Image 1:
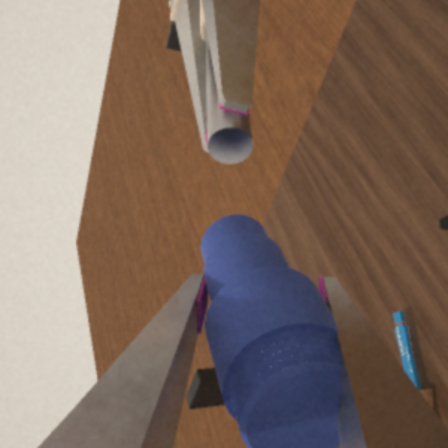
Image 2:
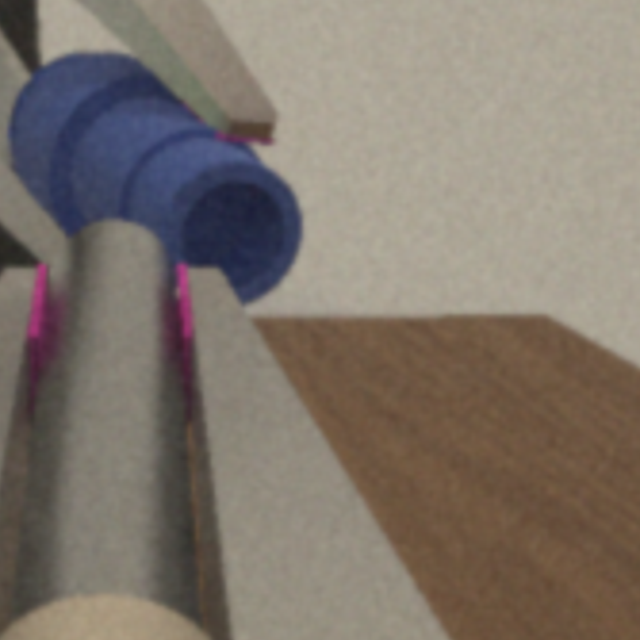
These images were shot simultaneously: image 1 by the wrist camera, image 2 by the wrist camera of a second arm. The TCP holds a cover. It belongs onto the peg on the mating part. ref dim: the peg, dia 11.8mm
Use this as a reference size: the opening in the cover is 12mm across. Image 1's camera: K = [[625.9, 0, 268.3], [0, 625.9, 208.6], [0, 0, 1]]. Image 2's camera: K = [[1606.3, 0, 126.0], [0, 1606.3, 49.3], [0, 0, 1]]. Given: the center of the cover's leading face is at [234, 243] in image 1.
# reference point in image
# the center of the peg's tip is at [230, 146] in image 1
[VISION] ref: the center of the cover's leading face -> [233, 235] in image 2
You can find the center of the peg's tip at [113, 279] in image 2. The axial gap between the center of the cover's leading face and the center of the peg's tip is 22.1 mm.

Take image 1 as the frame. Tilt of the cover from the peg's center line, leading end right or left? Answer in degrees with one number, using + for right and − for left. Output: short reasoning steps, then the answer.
Leading end at [234, 243]
50 mm back along its center line: [291, 381]
If it were straight, that would be at [245, 433]
The difference has a component of 47.4 px right
At about 5.43 px/mm, that's 47.4 / 5.43 = 8.7 mm
Its rear end leans asin(8.7 / 50) = 10° that way, so its leading end points left
Answer: -10
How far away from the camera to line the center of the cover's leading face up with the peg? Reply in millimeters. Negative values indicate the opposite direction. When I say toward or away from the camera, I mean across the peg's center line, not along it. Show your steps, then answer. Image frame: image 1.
Image 1: leading end at [234, 243], peg at [230, 146]
Image 2: leading end at [233, 235], peg at [113, 279]
Let g be the gap along the axis, d the offset away from image 1's camera, and s the offset to the right in image 1
s ≈ -0.6 mm
In image 1 it looks 24.0 mm out along the axis: 0.6 g + 0.8 d = 24.0
In image 2 it looks 12.9 mm across the axis (right is positive): 0.95 d - 0.31 s = 12.9
Solving: g = 22.2 mm, d = 13.4 mm
Answer: -13.4
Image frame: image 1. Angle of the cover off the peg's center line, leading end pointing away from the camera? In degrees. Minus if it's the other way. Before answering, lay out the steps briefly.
If it were straight, the cover would be seen about 46° from end-on
It's seen about 32° from end-on
Its rear end leans 46 - 32 = 14° closer to the camera, so its leading end points farther from the camera
Answer: 14
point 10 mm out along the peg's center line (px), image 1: [231, 170]
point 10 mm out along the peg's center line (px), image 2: [113, 241]
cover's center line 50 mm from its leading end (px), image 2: [101, 140]
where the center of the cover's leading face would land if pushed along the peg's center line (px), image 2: [248, 318]
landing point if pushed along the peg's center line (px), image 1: [230, 185]
